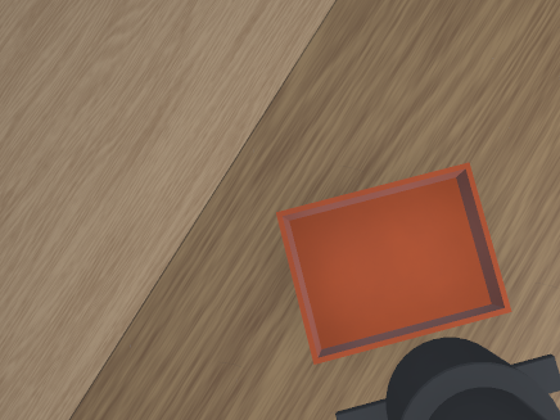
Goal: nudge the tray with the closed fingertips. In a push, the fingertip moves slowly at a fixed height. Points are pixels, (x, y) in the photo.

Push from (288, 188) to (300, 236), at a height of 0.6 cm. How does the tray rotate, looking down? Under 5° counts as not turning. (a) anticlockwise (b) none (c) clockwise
a
